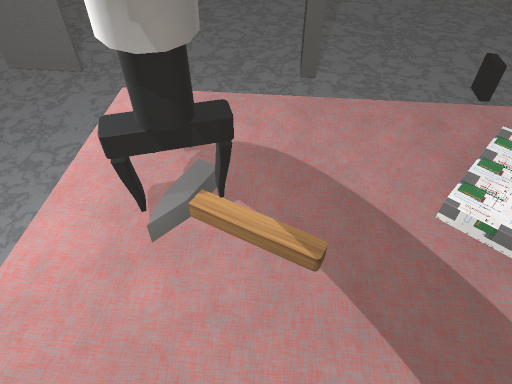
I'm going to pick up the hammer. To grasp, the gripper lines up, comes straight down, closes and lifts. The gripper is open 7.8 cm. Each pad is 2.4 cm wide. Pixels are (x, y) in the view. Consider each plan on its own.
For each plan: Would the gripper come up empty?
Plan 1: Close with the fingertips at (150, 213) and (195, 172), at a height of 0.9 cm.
Yes
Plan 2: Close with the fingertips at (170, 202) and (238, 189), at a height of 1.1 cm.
Yes
